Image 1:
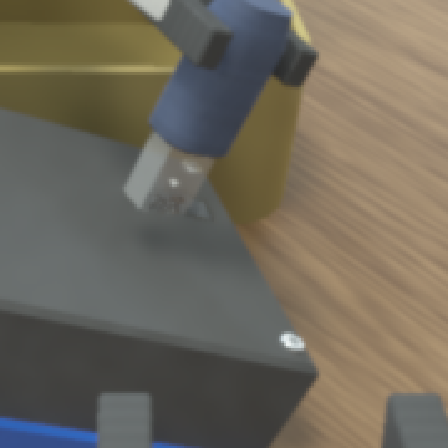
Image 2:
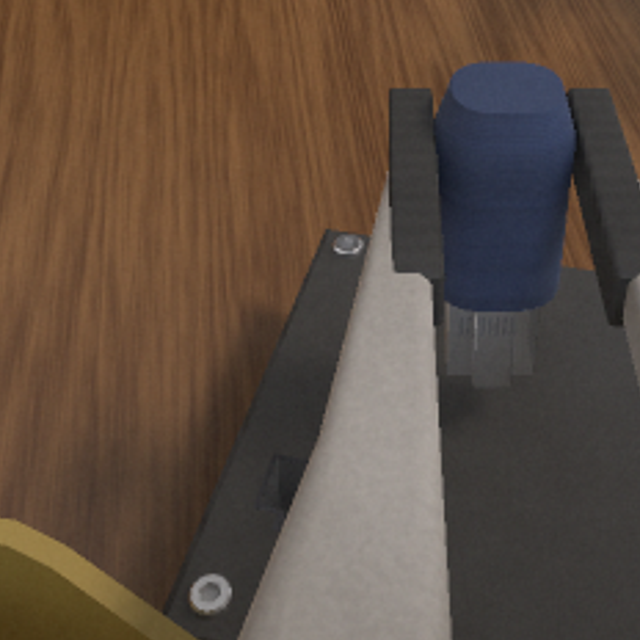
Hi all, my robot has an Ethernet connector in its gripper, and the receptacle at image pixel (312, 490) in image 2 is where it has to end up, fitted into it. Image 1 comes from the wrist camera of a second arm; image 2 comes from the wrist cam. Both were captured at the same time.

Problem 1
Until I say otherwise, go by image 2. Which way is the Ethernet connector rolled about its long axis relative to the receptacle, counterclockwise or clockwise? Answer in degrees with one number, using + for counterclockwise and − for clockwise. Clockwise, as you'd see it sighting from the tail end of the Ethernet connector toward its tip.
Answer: 13
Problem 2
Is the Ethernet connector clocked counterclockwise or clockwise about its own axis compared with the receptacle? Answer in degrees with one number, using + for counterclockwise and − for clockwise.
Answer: 13
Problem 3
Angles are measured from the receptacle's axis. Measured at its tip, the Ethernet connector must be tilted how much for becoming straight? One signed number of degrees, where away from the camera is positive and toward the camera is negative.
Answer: -2°
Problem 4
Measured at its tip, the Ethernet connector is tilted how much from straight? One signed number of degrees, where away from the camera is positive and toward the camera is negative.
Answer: +2°
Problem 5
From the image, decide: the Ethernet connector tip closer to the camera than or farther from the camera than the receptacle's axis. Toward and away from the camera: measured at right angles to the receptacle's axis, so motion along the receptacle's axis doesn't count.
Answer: Farther
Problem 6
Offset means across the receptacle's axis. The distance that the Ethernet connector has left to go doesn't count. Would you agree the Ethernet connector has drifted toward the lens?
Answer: No
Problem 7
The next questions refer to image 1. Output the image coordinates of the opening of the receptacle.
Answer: (185, 205)
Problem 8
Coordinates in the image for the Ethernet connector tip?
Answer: (153, 203)
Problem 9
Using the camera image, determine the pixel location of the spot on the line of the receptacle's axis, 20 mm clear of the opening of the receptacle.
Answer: (229, 129)
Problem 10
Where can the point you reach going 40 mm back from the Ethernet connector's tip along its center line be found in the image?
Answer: (248, 23)
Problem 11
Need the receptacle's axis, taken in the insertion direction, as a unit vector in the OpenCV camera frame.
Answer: [-0.44, 0.77, 0.47]
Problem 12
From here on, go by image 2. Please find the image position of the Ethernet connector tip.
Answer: (488, 356)
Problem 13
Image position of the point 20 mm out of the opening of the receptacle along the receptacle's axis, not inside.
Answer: (306, 380)
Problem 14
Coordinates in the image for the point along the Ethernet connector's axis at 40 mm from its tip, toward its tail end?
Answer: (504, 121)
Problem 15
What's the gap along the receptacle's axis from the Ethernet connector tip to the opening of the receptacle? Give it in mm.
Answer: 8.8 mm
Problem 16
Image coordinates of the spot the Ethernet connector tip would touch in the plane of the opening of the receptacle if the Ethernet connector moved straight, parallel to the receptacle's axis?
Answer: (485, 401)
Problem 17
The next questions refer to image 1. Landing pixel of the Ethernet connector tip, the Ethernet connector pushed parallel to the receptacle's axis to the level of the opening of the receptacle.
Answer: (133, 238)
